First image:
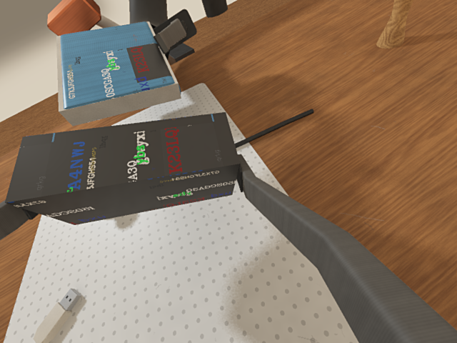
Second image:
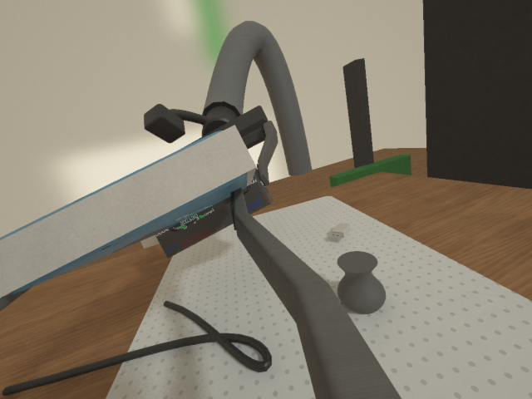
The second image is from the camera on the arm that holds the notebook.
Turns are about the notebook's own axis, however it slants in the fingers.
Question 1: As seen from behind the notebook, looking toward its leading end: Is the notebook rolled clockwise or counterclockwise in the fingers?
counterclockwise

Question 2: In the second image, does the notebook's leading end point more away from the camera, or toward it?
away

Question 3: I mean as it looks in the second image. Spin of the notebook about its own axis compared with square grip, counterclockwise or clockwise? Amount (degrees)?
20 degrees counterclockwise

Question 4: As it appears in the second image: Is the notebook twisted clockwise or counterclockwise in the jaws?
counterclockwise

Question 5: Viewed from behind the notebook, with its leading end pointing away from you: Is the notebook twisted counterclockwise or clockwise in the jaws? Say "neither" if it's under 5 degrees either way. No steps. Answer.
counterclockwise
